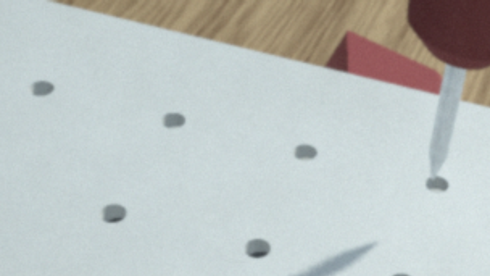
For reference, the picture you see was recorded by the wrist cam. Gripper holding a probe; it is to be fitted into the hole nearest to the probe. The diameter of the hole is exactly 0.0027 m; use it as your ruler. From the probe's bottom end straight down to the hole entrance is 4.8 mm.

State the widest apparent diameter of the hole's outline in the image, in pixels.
24
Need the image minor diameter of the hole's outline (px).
17
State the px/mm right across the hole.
8.9
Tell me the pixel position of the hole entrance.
(437, 184)
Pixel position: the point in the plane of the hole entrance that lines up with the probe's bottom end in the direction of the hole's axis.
(430, 213)
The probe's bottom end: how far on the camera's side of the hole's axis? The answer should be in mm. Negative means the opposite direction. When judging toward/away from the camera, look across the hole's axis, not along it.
+4.7
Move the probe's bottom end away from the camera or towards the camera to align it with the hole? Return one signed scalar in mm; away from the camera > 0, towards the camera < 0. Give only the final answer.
+4.7
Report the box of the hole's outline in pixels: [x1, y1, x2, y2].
[425, 176, 448, 192]
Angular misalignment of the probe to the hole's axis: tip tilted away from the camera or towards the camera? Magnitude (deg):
6 degrees towards
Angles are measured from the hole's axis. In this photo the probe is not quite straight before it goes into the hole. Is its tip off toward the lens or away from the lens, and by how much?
Toward the lens, 6°
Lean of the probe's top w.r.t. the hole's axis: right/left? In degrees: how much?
7 degrees right
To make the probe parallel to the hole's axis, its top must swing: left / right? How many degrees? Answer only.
7 degrees left
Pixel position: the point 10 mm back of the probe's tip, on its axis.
(451, 89)
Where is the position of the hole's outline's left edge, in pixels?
(425, 183)
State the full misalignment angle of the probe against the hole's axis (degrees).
10
